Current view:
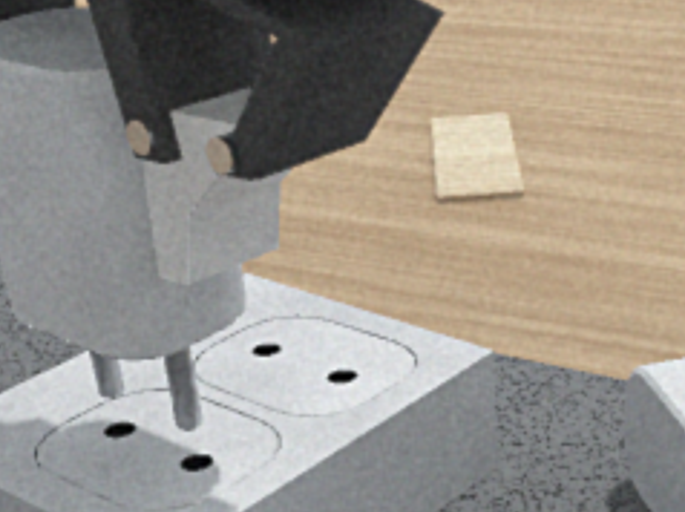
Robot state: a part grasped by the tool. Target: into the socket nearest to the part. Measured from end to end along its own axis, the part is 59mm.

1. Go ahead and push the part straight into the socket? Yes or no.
Yes. It's lined up and straight, so push it straight in.
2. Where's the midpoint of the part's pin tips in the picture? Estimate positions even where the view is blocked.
[150, 409]
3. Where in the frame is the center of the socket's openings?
[157, 445]
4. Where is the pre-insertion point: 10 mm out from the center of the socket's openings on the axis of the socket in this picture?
[147, 392]
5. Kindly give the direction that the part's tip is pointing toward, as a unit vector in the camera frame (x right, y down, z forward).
[0.04, 0.83, 0.56]
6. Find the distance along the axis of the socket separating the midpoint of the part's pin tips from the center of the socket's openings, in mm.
7.0 mm
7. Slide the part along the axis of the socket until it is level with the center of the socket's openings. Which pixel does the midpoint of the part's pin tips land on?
[157, 446]
